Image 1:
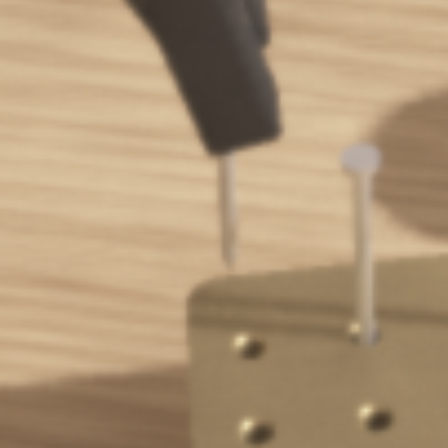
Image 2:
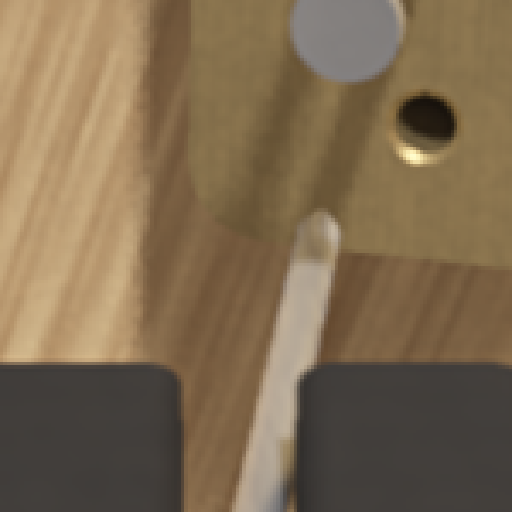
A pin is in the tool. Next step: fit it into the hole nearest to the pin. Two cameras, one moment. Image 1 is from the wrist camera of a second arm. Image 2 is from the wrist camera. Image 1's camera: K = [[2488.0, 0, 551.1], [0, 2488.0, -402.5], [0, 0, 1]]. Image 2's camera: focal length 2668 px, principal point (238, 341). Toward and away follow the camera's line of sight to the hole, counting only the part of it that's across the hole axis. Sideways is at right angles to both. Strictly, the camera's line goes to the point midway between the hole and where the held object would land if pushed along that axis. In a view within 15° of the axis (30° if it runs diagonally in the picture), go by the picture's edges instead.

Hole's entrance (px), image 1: (251, 346)
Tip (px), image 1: (230, 270)
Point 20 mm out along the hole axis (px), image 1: (243, 213)
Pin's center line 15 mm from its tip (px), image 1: (226, 179)
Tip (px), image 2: (323, 212)
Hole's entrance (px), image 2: (424, 126)
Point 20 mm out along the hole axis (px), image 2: (357, 273)
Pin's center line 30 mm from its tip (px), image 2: (265, 485)
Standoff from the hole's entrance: 8.6 mm
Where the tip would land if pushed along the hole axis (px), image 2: (353, 153)
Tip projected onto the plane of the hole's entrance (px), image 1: (233, 326)
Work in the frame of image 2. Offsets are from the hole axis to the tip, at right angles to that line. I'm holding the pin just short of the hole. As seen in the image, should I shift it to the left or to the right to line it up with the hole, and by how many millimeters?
To the right, 2.7 mm
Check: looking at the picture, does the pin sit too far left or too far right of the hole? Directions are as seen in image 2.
Too far left
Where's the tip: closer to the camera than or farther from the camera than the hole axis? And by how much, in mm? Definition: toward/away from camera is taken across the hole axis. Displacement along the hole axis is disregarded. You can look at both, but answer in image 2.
Farther, 3.0 mm
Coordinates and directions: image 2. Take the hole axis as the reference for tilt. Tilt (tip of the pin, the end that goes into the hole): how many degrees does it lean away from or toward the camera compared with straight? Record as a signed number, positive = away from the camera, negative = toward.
3°
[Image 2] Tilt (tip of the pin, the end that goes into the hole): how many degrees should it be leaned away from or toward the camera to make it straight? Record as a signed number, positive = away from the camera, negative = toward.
-3°
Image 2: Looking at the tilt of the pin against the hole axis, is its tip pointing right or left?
Left
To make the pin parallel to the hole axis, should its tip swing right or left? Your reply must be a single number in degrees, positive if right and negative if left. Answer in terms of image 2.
6
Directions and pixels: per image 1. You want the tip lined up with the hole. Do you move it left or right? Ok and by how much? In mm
Right, 1.9 mm
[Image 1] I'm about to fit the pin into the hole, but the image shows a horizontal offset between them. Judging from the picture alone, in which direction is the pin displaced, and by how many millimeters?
Left, 1.9 mm.
